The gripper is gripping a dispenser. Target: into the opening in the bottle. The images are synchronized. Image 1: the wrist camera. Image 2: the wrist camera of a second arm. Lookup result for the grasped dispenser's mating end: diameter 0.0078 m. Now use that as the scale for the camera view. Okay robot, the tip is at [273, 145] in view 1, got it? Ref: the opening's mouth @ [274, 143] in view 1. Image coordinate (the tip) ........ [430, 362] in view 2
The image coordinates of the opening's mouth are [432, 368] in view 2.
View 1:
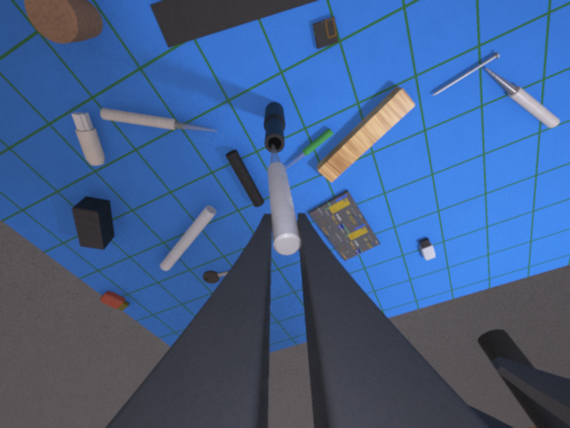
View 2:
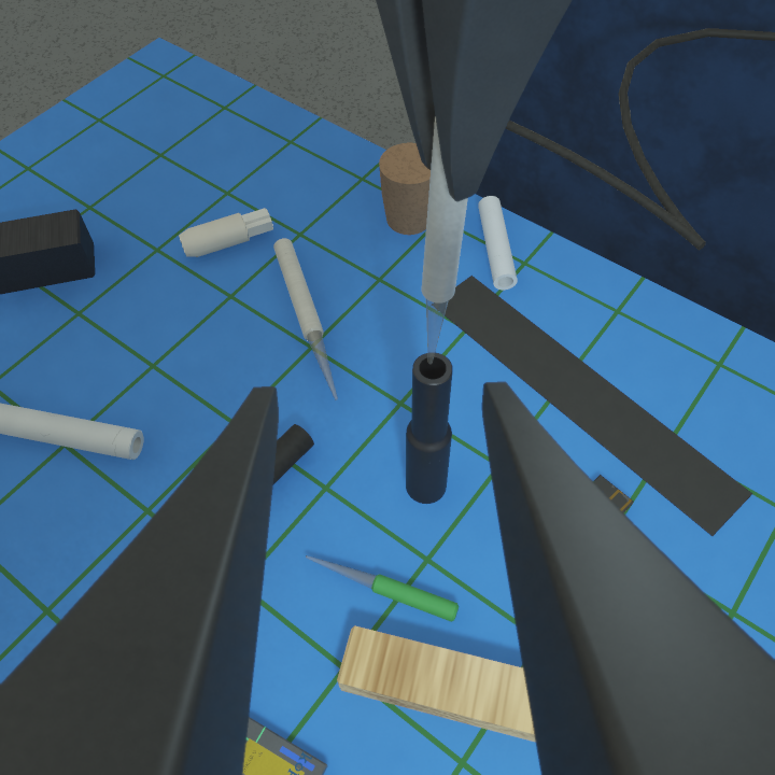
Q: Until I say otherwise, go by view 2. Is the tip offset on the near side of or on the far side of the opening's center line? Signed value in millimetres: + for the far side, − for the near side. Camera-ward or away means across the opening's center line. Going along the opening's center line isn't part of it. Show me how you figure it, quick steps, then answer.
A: View 2: tip at [430, 362], opening at [432, 368]
View 1: tip at [273, 145], opening at [274, 143]
Let g be the gap along the axis, d the offset away from view 2's camera, and s the offset to the right in view 2
s ≈ -1.0 mm
In view 2 it looks 1.9 mm out along the axis: 0.57 g + 0.82 d = 1.9
In view 1 it looks 1.2 mm out along the axis: 0.33 g - 0.48 d - 0.81 s = 1.2
Solving: g = 2.3 mm, d = 0.7 mm
So: 0.7

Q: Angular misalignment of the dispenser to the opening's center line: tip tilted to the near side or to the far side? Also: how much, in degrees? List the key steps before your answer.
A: Tip at [430, 362]
50 mm back along its center line: [439, 273]
If it were straight, that would be at [435, 267]
The difference has a component of 5.4 px to the near side
At about 2.46 px/mm, that's 5.4 / 2.46 = 2.2 mm
Its rear end leans asin(2.2 / 50) = 3° that way, so its tip points to the far side
So: far side, 3 deg
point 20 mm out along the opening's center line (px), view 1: [274, 154]
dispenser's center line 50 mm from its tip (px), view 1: [277, 176]
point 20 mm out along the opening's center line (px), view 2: [434, 334]
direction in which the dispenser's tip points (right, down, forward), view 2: [-0.01, 0.51, 0.86]
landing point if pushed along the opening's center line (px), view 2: [430, 366]
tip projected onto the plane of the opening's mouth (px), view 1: [273, 144]
